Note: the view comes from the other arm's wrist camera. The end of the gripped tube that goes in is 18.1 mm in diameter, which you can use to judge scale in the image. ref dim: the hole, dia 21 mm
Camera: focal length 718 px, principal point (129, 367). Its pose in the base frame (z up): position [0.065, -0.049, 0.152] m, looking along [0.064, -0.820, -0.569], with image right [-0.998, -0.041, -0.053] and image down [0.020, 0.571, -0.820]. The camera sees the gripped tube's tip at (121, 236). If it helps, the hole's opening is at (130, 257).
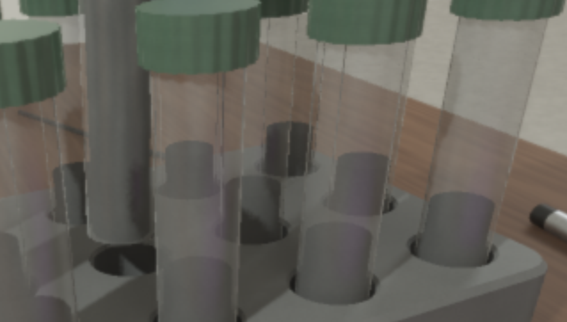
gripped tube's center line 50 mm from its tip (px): (118, 30)
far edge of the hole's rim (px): (129, 240)
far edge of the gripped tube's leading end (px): (120, 225)
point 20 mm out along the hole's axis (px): (126, 186)
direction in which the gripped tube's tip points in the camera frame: [0.01, 0.86, 0.51]
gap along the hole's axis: 6.5 mm
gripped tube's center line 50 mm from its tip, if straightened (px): (108, 33)
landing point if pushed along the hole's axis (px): (122, 258)

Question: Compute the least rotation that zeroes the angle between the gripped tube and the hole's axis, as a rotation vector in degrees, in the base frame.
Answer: [-4, 2, 0]

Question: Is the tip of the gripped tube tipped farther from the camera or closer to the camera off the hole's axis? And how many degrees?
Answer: closer, 4.2 deg

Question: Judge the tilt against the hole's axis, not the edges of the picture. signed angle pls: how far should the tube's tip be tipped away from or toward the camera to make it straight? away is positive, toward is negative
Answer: +4.2°

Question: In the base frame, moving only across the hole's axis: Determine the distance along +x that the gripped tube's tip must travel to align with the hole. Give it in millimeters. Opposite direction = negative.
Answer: -2.2

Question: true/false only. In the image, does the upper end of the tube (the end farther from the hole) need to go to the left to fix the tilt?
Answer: true

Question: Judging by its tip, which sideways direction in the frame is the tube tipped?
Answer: Left

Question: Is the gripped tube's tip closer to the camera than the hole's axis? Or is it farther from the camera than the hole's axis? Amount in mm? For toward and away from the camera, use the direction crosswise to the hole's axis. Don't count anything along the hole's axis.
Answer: closer, 0.4 mm

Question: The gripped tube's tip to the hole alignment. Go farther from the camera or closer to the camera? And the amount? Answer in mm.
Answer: farther, 0.4 mm

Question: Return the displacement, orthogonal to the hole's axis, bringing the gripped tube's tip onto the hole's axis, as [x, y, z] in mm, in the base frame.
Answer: [-2.2, -0.6, 0.0]
